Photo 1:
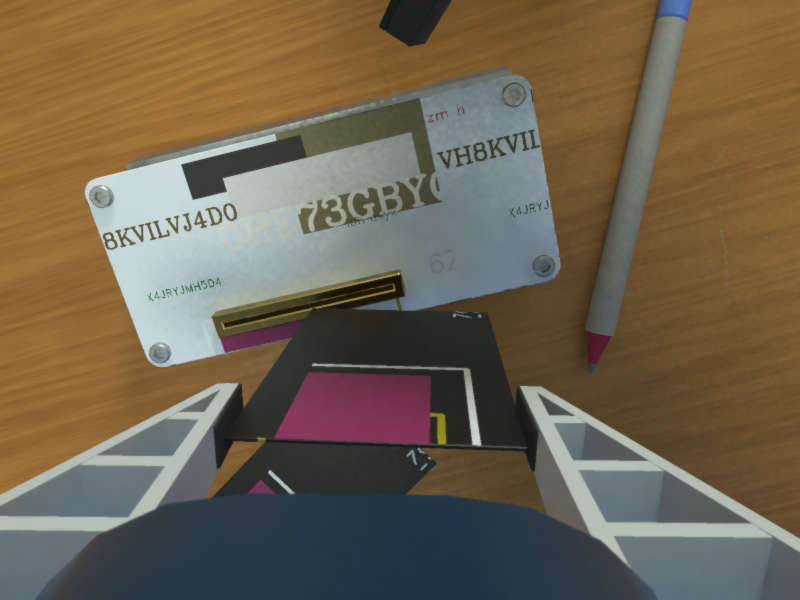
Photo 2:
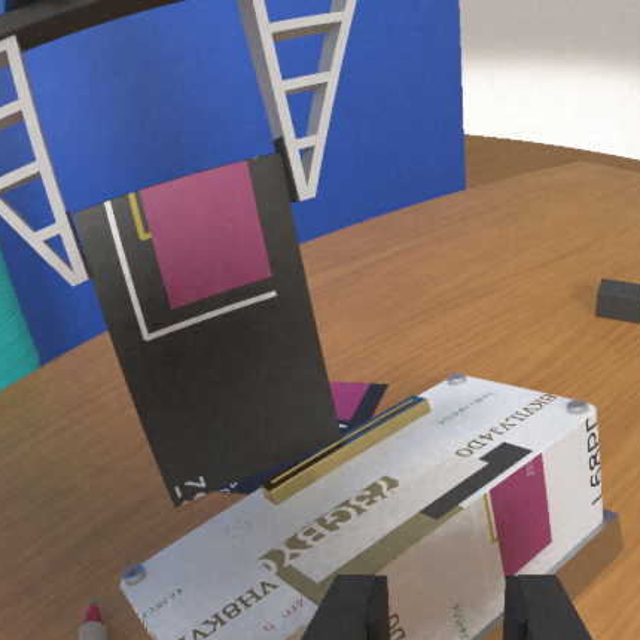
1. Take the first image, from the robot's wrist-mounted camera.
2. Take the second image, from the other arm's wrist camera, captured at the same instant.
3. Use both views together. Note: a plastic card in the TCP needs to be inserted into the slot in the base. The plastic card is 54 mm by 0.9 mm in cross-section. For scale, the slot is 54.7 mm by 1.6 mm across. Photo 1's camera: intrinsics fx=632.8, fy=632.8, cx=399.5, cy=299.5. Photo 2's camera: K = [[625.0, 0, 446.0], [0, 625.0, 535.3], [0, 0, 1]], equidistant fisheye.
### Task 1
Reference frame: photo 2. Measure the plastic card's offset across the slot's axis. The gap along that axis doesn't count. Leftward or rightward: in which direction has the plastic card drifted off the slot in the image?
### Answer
Leftward
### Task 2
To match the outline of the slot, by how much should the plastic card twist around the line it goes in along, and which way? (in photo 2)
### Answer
Anticlockwise, 14°.
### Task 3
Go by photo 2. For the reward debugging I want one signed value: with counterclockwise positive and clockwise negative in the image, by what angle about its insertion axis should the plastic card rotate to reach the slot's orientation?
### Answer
14°
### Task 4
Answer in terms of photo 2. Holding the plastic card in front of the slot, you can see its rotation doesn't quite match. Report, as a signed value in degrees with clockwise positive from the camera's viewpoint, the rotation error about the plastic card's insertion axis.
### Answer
+14 degrees
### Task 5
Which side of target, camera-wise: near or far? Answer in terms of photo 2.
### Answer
Near.
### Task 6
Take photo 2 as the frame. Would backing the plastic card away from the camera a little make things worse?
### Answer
No
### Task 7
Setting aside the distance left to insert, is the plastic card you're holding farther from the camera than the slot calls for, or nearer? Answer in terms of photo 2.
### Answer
Nearer
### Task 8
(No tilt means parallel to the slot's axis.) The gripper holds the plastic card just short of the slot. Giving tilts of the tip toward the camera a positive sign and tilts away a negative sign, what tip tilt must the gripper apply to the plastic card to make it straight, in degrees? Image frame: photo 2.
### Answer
+2°
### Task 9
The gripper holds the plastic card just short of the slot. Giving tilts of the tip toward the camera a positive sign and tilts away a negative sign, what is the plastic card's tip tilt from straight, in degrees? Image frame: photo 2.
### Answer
-2°
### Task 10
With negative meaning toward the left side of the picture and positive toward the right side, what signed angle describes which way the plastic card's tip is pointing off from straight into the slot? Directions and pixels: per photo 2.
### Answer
-3°
